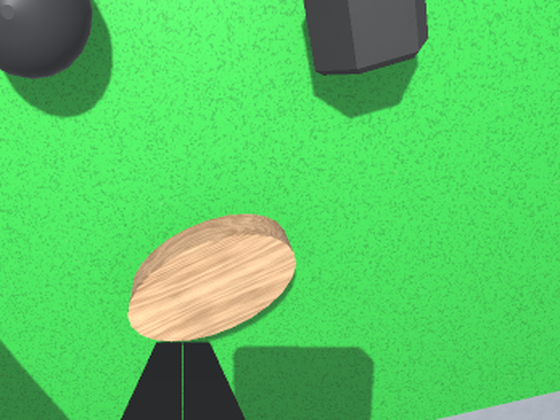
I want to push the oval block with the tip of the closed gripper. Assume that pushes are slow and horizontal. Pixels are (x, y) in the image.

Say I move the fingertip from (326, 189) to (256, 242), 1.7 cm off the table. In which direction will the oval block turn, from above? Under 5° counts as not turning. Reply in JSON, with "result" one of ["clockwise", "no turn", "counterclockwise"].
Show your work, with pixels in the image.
In the image, it goes mostly left.
The center of mass is at (209, 277).
The push's line passes through the center of mass.
Pushing left, through the center of mass, slides it with almost no turn.
Answer: {"result": "no turn"}
